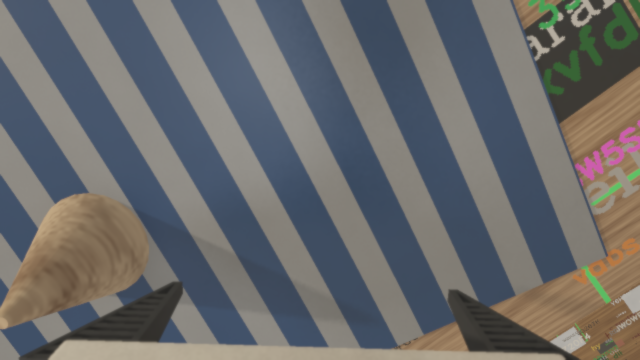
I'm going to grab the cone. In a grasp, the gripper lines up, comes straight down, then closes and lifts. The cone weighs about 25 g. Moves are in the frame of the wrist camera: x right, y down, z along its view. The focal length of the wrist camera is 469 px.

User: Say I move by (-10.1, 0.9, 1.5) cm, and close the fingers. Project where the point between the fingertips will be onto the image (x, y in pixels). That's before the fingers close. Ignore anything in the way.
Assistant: (16, 306)

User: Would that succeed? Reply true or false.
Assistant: true
